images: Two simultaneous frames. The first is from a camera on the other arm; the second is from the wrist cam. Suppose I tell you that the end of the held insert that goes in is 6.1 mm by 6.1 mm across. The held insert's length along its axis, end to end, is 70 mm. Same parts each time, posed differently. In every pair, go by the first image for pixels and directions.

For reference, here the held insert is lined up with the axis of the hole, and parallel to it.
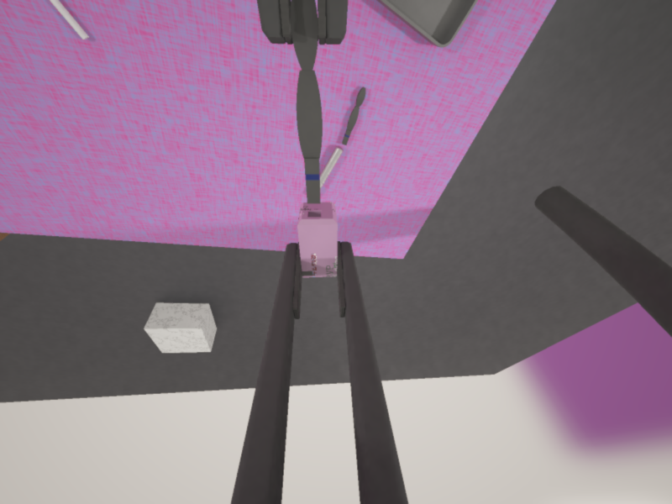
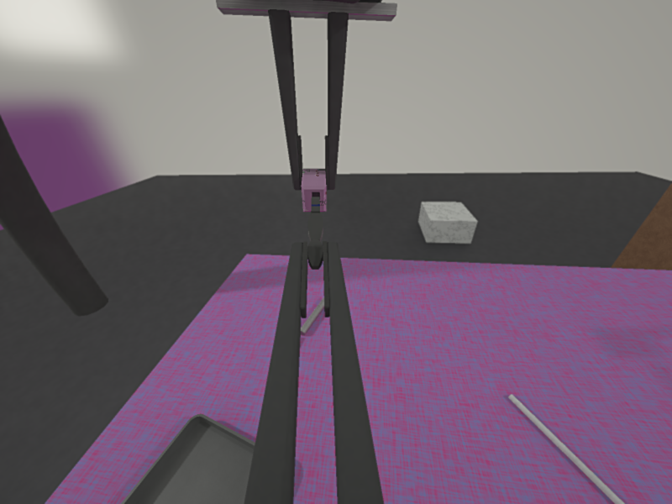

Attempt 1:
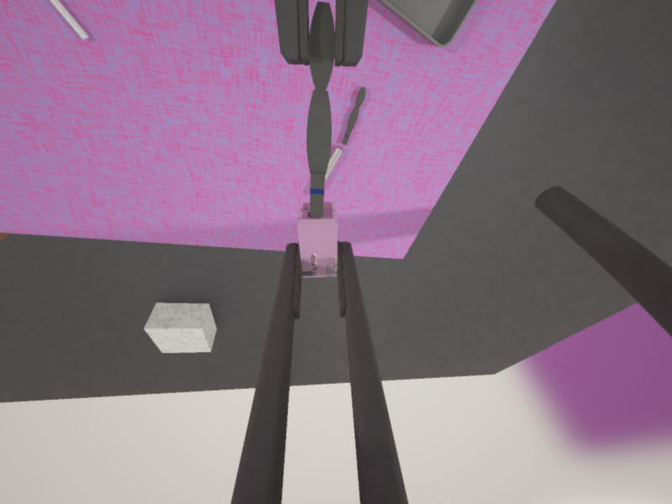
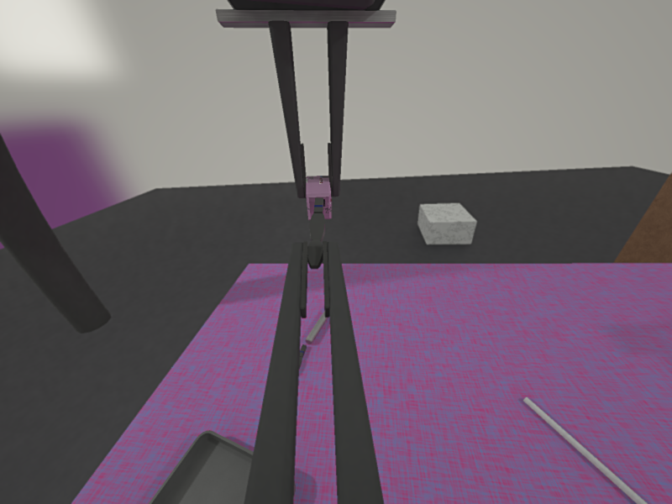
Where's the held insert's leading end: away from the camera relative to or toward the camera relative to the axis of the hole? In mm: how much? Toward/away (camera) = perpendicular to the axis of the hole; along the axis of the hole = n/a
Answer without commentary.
Toward, 2.6 mm
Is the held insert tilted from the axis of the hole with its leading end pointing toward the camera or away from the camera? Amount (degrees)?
0°
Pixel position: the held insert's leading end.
[316, 213]

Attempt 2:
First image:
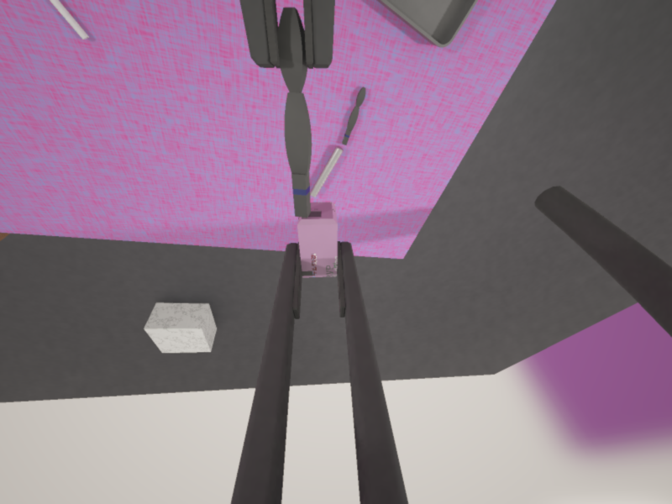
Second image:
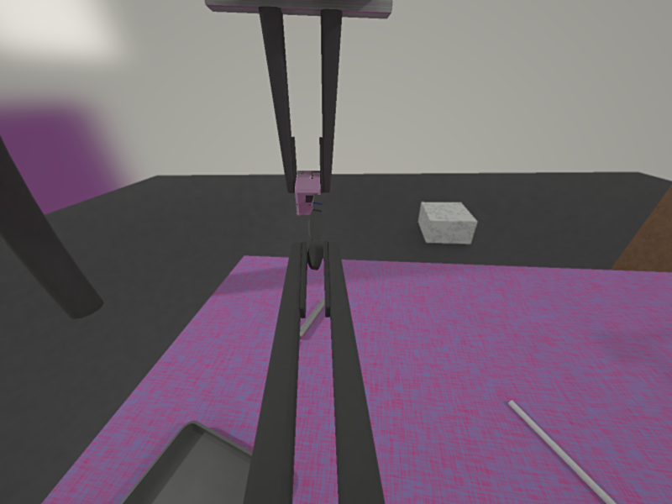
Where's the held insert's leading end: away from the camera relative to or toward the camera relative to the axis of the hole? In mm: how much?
Toward, 0.8 mm
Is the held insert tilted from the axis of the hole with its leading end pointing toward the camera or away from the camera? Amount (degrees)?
Toward, 2°
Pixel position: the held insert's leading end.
[303, 214]
